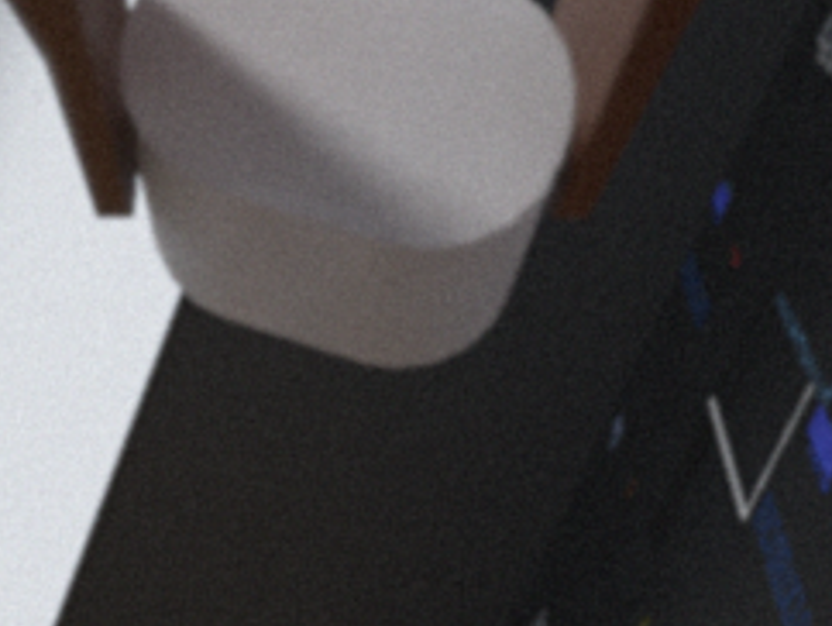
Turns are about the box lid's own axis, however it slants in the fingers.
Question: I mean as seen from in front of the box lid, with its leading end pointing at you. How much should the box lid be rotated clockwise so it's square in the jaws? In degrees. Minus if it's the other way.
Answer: 19

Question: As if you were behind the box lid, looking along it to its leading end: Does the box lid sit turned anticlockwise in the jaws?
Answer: No

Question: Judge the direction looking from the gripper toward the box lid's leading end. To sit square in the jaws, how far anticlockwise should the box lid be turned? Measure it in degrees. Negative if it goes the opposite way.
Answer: 19
